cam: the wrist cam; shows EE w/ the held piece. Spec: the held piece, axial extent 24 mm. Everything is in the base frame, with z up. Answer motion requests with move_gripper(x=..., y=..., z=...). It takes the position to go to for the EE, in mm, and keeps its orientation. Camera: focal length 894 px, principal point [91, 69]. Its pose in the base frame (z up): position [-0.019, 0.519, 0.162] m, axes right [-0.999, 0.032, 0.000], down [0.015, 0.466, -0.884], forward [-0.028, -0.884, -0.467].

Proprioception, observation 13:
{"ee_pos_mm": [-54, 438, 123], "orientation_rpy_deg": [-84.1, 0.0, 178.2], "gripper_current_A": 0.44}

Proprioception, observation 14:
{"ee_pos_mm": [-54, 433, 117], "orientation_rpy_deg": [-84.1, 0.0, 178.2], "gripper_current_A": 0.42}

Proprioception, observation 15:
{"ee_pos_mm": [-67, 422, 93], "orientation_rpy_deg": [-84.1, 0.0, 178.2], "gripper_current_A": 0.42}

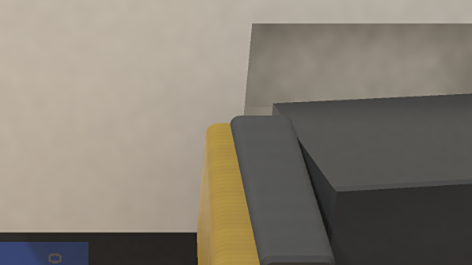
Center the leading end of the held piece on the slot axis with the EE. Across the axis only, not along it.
move_gripper(x=-67, y=422, z=98)

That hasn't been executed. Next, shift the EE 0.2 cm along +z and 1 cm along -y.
move_gripper(x=-67, y=412, z=95)

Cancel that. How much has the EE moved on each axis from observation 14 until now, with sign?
[-13, -11, -24]
